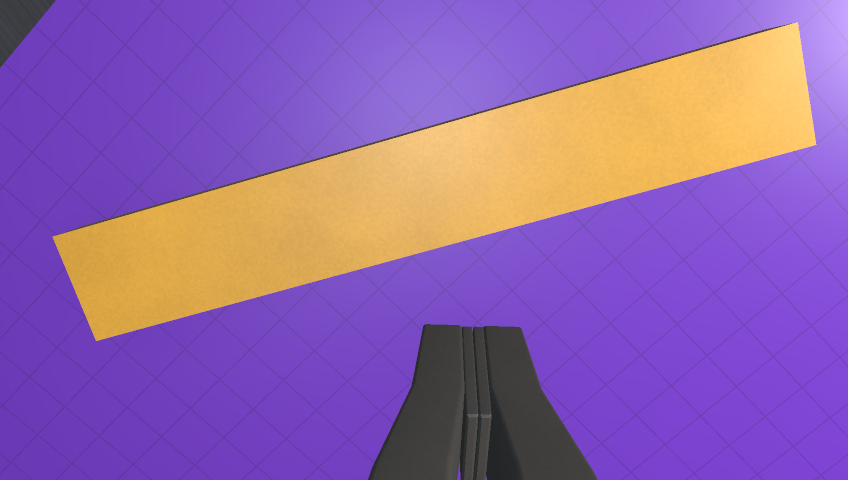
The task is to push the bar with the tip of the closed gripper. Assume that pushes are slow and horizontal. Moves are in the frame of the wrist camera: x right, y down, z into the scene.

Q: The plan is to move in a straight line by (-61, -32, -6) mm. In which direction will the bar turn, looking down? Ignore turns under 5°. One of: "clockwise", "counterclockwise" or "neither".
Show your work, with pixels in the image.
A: The push goes from (469, 362) to (221, 235).
In the image, it goes mostly left.
The center of mass is at (424, 188).
The push's line passes below the center of mass.
Pushing left, below the center of mass, turns it clockwise.
Answer: clockwise
